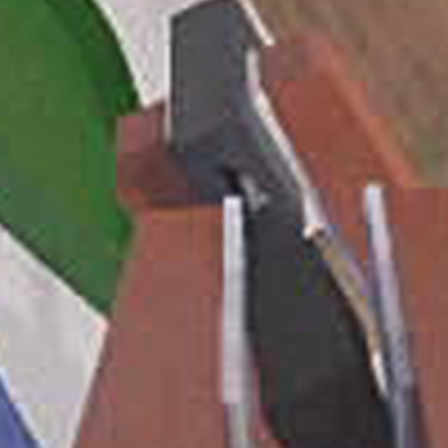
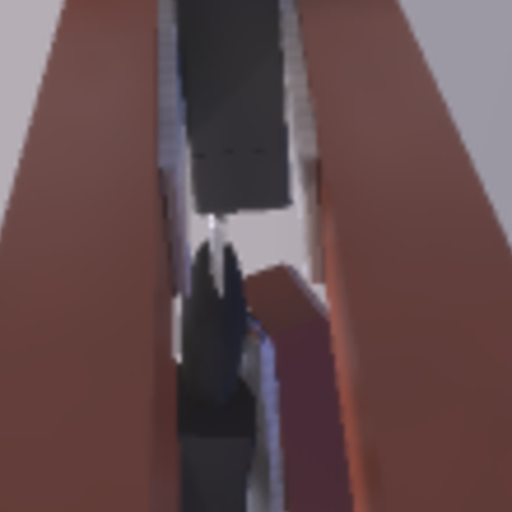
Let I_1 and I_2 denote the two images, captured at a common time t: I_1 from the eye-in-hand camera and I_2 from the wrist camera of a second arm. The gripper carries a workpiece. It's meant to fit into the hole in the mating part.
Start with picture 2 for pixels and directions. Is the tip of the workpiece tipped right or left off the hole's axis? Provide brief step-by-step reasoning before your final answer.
Tip at [218, 204]
30 mm back along its center line: [205, 478]
If it were straight, that would be at [242, 477]
The difference has a component of 37.0 px left
At about 11.06 px/mm, that's 37.0 / 11.06 = 3.3 mm
Its tail end leans asin(3.3 / 30) = 6° that way, so its tip points right
Answer: right
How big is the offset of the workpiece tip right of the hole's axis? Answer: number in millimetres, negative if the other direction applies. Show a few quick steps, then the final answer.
Tip at [218, 204], hole at [239, 167]
Gap along the axis ≈ 3.7 mm
Pushed straight in, it lands at [215, 166]
Its miss has a component of 24.2 px left
Scale that way ≈ 12.48 px/mm
Offset = 24.2 / 12.48 = 1.9 mm
Answer: -1.9
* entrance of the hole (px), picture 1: [240, 191]
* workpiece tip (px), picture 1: [258, 197]
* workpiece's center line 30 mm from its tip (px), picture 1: [316, 368]
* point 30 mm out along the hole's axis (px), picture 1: [254, 375]
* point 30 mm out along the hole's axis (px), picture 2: [262, 449]
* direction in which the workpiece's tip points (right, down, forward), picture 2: [0.05, -0.89, -0.46]
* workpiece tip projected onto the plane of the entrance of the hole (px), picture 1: [256, 178]
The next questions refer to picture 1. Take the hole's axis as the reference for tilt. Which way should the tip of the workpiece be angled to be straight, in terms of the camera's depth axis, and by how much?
Toward the camera, 3°
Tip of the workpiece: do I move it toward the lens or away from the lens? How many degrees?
Toward the lens, 3°
